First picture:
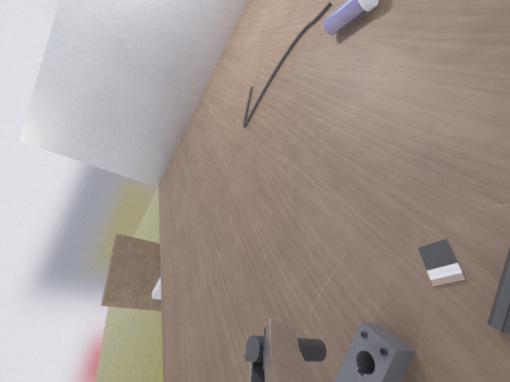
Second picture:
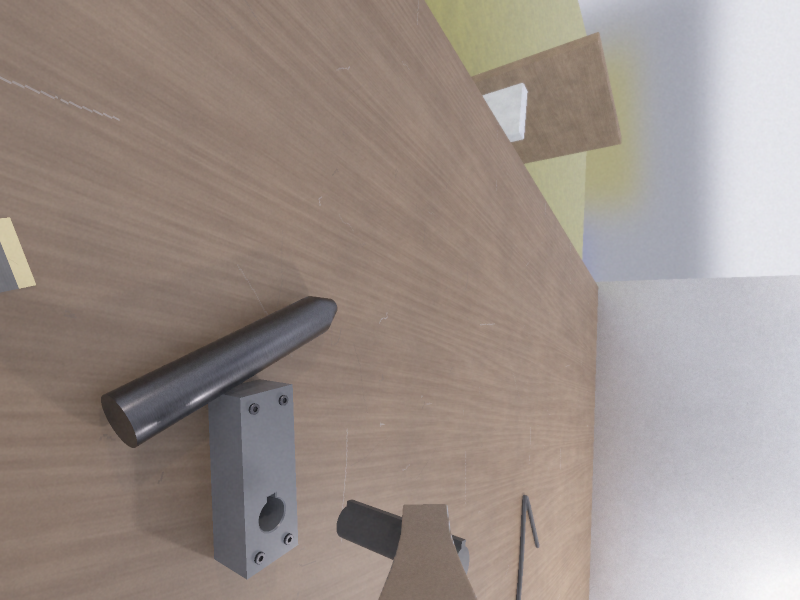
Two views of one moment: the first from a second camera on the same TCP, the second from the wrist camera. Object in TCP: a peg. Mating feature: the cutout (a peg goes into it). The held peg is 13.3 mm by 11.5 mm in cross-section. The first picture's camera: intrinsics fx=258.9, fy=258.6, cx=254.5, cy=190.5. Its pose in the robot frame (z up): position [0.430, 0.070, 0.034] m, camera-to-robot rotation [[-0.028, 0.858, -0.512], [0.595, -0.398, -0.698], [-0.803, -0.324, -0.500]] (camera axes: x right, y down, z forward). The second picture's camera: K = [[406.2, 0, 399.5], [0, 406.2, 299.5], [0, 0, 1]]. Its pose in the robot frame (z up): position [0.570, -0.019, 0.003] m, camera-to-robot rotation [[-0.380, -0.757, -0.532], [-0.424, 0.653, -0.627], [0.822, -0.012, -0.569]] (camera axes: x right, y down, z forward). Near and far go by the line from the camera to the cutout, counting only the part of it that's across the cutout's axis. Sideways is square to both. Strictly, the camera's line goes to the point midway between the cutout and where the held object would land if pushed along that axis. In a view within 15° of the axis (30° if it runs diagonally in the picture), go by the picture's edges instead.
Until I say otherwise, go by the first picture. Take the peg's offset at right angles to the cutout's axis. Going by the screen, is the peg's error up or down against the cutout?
The error is up on the screen.
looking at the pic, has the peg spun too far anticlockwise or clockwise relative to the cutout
clockwise
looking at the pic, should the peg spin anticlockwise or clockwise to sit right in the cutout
anticlockwise
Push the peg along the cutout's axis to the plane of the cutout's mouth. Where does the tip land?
(350, 350)
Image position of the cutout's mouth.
(364, 362)
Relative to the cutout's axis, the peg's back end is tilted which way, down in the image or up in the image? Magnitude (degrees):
0°
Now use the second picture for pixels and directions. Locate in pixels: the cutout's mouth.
(272, 515)
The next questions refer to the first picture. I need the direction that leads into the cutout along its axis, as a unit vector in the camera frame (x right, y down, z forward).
[0.80, 0.32, 0.50]
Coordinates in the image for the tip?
(318, 350)
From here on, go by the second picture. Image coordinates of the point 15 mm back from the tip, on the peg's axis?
(377, 533)
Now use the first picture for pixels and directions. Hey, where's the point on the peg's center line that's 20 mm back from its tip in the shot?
(294, 349)
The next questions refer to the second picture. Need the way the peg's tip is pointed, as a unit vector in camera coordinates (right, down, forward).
[-0.82, 0.01, 0.57]
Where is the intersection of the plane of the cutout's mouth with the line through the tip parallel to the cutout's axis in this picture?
(293, 500)
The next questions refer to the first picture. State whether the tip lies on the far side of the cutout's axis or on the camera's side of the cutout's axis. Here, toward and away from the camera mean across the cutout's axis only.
Far side
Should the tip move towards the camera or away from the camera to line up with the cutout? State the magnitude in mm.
9.1 mm towards
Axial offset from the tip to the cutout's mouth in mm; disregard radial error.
30.2 mm
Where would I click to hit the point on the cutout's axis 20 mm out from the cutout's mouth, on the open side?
(344, 362)
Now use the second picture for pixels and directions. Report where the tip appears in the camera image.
(346, 521)
